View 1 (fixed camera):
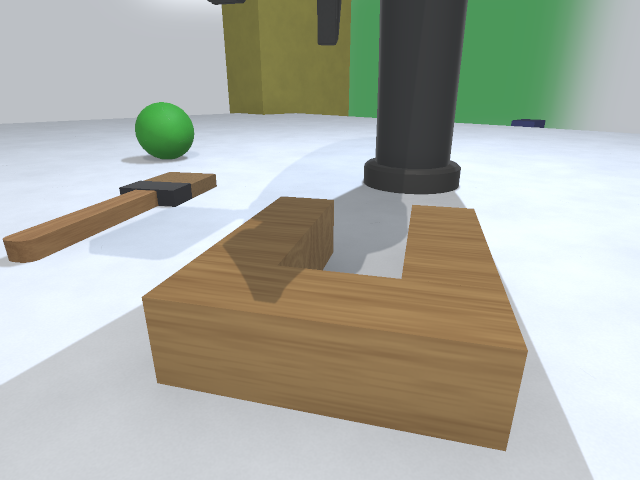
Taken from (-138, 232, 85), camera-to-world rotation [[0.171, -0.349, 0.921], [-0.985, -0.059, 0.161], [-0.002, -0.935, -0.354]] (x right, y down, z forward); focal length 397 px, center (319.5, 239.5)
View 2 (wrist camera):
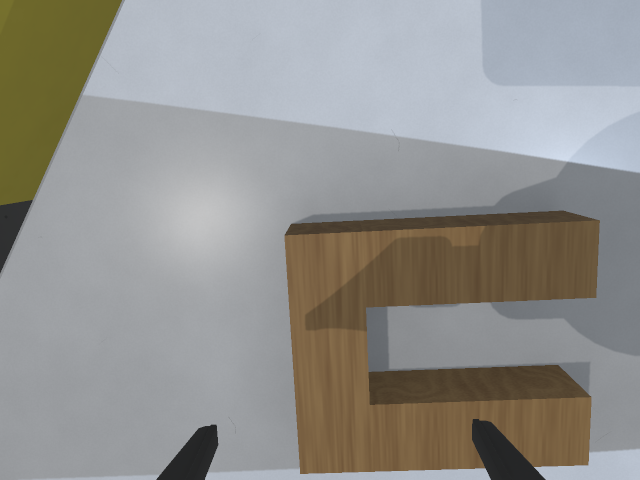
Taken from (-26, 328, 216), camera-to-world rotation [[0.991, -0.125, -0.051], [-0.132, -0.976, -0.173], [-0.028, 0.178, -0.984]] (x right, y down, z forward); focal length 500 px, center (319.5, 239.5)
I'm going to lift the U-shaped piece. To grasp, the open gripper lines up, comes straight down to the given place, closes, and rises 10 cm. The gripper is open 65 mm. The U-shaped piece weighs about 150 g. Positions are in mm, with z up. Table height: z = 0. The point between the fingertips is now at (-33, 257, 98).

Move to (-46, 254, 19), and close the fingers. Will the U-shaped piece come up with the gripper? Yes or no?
Yes

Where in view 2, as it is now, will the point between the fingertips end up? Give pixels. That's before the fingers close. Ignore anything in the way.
(308, 335)
